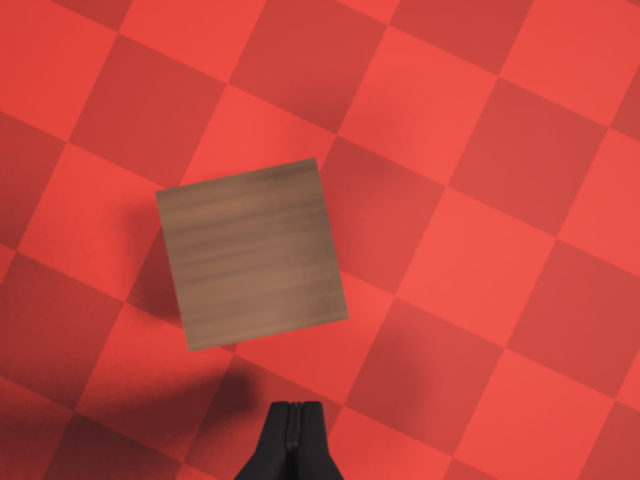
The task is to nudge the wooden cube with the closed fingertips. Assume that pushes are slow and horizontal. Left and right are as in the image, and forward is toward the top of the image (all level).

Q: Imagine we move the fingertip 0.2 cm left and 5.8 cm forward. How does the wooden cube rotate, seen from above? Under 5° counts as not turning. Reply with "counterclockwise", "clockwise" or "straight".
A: counterclockwise
